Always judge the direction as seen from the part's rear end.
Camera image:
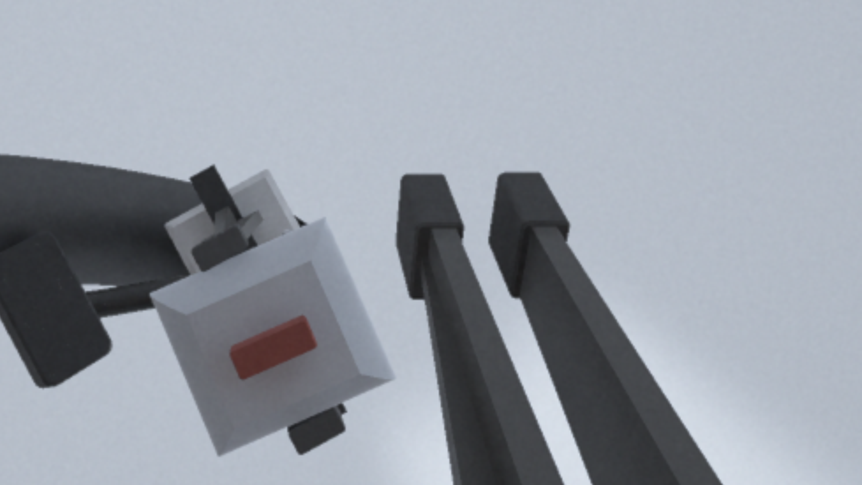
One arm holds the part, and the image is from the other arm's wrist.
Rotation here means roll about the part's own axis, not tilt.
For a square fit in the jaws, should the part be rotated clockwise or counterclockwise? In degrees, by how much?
Clockwise, 5.0°
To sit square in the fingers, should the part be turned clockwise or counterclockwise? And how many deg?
Clockwise, 5.0°
